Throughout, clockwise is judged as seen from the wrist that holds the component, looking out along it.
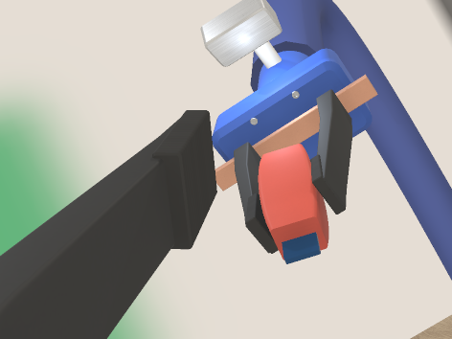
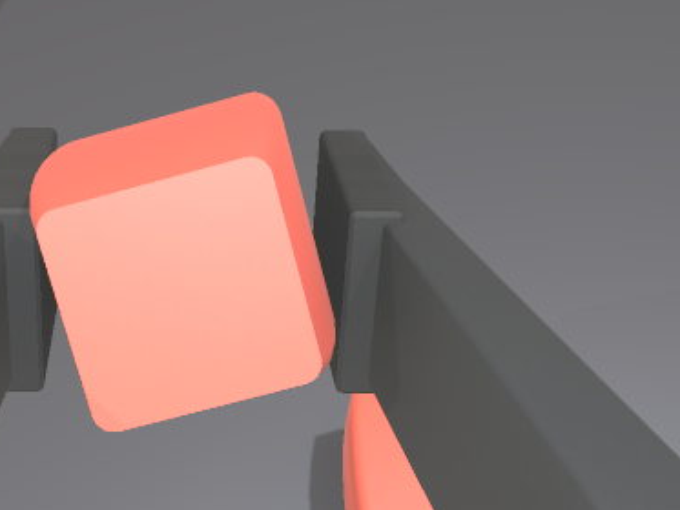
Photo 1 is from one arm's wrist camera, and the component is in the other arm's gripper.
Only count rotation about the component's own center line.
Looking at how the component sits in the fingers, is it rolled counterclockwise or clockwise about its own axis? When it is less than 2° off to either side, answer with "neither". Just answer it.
Counterclockwise
